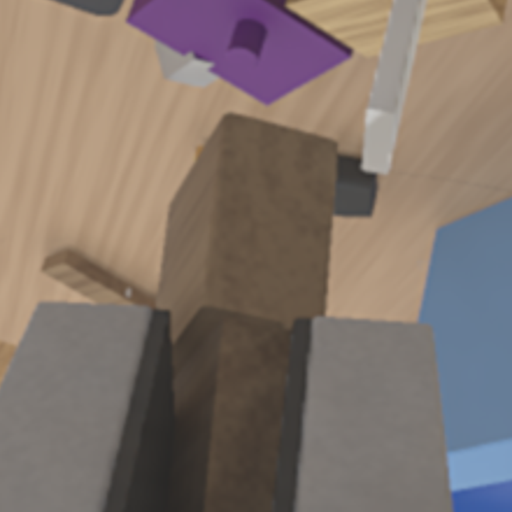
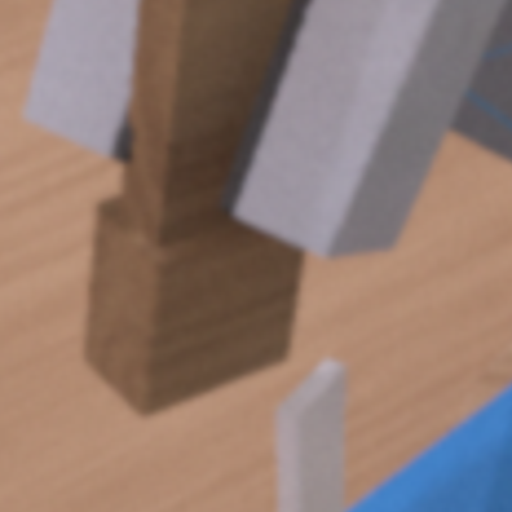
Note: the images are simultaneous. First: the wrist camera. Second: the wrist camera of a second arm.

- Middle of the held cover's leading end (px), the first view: [249, 173]
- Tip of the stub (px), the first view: [377, 142]
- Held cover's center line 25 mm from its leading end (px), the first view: [217, 487]
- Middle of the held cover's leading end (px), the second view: [186, 360]
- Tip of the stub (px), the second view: [311, 387]
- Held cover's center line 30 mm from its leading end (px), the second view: [225, 42]
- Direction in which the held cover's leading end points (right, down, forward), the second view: [-0.13, 0.72, 0.69]
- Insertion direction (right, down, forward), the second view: [0.00, 0.76, 0.64]
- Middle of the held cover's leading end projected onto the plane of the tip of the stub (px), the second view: [187, 380]
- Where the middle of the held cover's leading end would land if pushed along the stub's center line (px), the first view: [255, 151]
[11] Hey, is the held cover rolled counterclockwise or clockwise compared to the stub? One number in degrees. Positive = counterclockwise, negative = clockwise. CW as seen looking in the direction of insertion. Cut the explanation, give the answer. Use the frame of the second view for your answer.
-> -21
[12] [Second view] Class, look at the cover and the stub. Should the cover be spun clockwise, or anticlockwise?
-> anticlockwise
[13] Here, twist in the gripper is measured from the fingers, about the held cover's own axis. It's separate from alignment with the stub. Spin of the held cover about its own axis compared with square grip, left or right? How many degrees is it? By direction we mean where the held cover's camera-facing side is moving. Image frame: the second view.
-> Left, 21°
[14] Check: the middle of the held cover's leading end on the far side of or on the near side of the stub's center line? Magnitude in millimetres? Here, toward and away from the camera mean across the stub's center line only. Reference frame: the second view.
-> Far side, 1.2 mm
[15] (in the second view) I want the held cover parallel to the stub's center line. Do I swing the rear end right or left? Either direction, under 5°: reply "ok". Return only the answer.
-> Left
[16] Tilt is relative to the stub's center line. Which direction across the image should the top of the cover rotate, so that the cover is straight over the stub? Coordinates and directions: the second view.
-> Left
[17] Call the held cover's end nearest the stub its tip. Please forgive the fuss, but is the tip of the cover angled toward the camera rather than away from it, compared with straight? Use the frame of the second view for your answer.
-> No
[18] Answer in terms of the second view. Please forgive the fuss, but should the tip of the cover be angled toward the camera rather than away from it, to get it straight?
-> Yes
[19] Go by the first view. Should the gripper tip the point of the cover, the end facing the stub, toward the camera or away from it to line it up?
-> Toward the camera
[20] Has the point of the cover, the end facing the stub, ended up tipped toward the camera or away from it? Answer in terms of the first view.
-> Away from it
